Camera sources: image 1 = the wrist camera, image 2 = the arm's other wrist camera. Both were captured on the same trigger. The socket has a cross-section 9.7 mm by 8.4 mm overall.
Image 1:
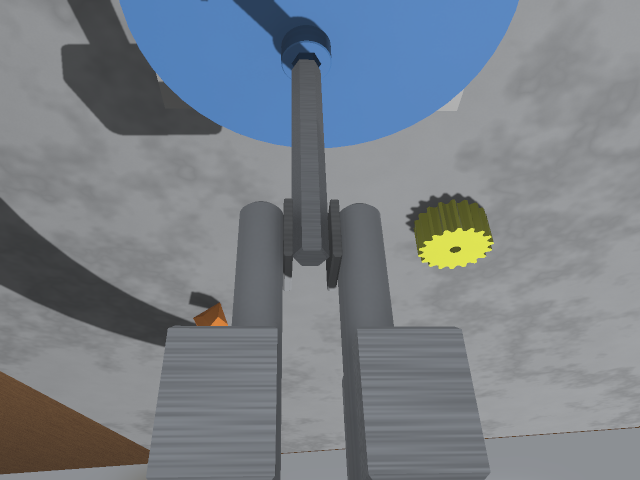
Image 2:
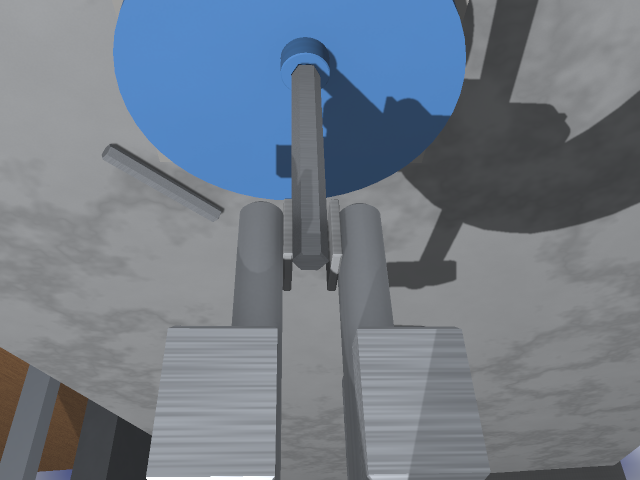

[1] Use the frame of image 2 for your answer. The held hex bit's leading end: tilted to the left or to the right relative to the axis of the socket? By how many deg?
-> 0°
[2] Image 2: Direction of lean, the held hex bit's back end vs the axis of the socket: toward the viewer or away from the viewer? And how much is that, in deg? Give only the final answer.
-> 0°
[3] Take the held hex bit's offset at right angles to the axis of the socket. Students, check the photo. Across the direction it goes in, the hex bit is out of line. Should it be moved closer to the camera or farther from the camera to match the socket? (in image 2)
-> Farther
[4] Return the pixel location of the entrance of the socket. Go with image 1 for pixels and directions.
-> [306, 63]
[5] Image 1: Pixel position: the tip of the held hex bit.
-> [306, 69]
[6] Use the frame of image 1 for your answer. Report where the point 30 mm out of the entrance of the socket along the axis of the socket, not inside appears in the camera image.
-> [308, 128]
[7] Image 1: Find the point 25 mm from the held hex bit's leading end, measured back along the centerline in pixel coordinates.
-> [307, 122]
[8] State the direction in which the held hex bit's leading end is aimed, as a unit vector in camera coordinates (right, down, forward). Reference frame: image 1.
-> [-0.03, -0.82, 0.57]
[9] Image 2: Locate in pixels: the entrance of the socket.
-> [305, 74]
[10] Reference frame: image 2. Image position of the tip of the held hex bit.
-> [305, 74]
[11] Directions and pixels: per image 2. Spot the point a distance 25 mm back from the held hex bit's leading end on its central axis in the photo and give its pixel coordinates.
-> [307, 127]
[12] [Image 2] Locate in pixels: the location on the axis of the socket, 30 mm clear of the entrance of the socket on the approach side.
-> [306, 139]
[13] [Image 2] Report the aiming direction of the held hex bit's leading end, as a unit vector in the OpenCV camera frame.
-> [-0.03, -0.82, 0.57]
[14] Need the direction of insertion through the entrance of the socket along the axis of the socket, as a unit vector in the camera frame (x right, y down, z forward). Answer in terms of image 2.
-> [-0.03, -0.82, 0.57]
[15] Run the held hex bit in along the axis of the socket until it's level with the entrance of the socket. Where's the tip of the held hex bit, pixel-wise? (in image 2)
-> [305, 71]
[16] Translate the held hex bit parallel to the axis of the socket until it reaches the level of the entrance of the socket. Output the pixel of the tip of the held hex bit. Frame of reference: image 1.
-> [306, 66]
